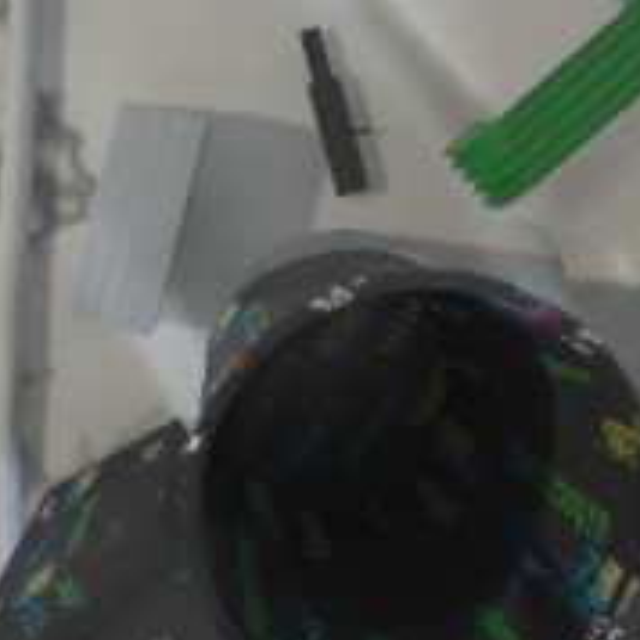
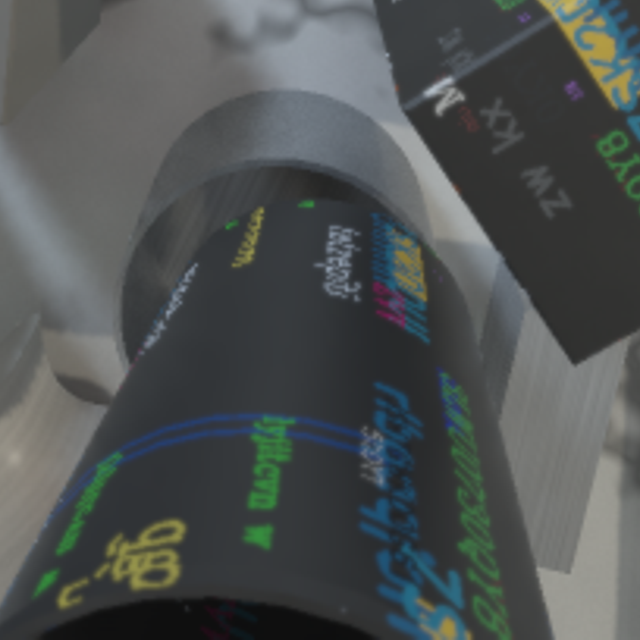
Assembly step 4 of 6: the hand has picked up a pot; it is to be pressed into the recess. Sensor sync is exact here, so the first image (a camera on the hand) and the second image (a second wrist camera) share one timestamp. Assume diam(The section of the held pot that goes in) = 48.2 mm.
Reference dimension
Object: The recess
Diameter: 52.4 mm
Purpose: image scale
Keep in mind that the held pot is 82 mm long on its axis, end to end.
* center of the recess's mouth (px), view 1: [357, 379]
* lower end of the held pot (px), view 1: [327, 379]
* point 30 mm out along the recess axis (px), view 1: [374, 414]
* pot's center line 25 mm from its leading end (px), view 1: [348, 408]
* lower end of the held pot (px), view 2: [319, 346]
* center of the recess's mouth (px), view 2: [279, 321]
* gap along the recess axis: 5.5 mm
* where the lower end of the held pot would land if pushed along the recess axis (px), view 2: [319, 327]
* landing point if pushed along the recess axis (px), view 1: [325, 374]

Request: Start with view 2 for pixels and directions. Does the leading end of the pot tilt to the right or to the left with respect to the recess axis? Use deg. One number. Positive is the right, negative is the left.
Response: 4

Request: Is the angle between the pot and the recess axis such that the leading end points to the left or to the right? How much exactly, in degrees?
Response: 4° right

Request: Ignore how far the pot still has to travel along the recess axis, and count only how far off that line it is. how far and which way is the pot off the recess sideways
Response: 6.4 mm right

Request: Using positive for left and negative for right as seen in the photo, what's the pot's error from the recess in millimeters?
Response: -6.4 mm

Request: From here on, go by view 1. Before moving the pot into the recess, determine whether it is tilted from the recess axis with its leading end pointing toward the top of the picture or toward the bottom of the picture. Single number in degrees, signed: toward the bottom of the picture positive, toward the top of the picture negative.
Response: 0
